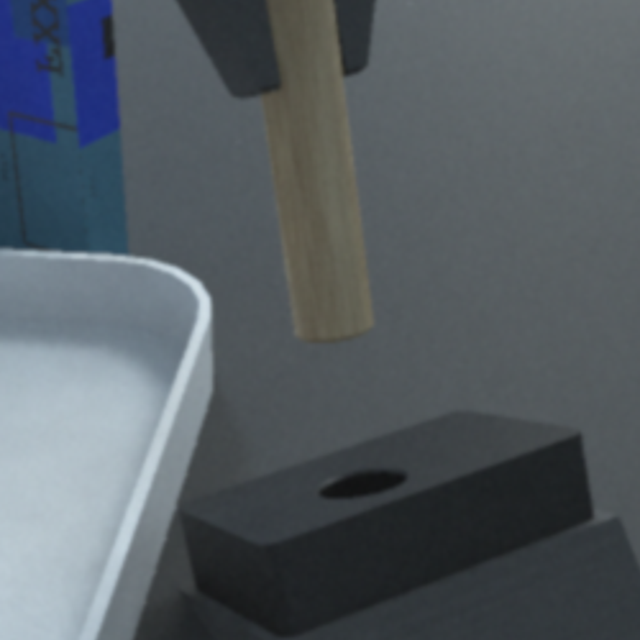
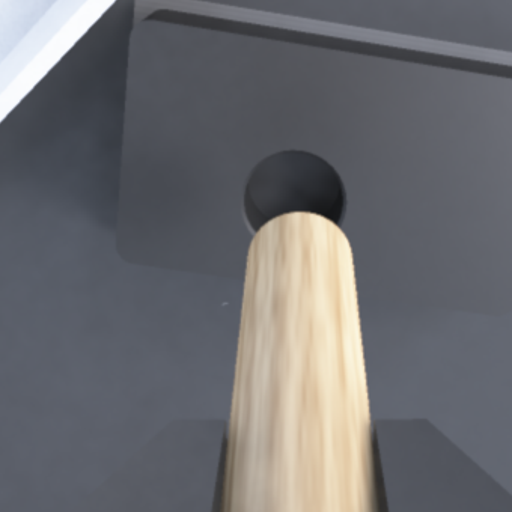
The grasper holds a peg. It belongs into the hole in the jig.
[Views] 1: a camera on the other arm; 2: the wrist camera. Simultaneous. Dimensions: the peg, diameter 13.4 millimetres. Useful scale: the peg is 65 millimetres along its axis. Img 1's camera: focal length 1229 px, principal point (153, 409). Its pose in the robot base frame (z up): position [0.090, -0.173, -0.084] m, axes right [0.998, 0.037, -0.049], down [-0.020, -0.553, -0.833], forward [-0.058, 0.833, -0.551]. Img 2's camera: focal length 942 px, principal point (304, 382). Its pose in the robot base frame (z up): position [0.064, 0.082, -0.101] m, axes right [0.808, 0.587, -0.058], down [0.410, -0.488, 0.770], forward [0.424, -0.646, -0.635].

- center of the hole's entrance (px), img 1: (361, 483)
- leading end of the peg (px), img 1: (334, 334)
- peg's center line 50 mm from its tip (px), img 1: (294, 33)
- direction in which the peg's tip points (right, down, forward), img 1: [0.17, 0.95, 0.28]
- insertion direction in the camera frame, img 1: [0.22, 0.96, 0.19]
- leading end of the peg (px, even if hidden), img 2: (299, 258)
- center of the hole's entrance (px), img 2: (293, 203)
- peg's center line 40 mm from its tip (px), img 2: (300, 438)
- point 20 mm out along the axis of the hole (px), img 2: (292, 244)
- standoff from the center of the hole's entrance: 26.7 mm
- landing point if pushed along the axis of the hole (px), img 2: (299, 200)
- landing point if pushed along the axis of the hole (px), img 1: (363, 481)
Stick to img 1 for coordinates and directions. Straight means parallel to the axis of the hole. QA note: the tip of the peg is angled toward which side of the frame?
Left
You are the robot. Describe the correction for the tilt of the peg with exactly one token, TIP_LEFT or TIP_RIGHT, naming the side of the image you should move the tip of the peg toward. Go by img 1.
TIP_RIGHT
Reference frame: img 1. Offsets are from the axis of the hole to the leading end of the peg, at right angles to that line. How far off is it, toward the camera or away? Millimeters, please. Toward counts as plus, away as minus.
-0.9 mm
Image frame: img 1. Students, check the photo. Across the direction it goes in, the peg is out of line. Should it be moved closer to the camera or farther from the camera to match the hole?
Closer
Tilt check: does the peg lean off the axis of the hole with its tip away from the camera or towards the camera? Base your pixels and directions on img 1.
away
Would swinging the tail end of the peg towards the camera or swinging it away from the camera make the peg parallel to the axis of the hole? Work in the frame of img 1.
away
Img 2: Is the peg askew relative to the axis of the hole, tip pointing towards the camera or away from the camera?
towards
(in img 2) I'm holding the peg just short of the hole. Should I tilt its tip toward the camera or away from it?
Away from the camera.
